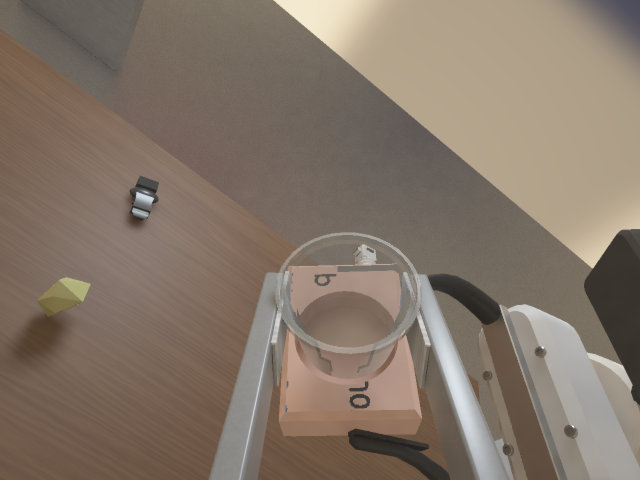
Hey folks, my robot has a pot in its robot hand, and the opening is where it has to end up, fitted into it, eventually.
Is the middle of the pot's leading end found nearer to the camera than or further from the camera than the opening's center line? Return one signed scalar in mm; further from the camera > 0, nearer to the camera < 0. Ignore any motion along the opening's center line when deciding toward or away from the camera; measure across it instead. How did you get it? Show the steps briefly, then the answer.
Leading end at [346, 334], opening at [345, 334]
Gap along the axis ≈ 11.7 mm
Pushed straight in, it lands at [346, 352]
Its miss has a component of 18.2 px nearer to the camera
Scale that way ≈ 2.83 px/mm
Offset = 18.2 / 2.83 = 6.4 mm
Answer: -6.4

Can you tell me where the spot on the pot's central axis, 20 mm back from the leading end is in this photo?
[347, 296]

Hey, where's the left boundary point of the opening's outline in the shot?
[294, 332]

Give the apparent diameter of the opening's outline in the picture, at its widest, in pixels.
104 px

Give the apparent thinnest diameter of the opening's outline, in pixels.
93 px

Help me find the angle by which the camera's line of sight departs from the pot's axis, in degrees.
29°

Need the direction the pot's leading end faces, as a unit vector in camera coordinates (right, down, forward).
[0.04, 0.66, 0.75]

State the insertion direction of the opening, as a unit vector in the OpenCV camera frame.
[0.04, 0.66, 0.75]

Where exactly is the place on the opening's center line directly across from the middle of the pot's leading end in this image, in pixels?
[346, 315]

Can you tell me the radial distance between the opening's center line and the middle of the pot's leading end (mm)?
6.4 mm
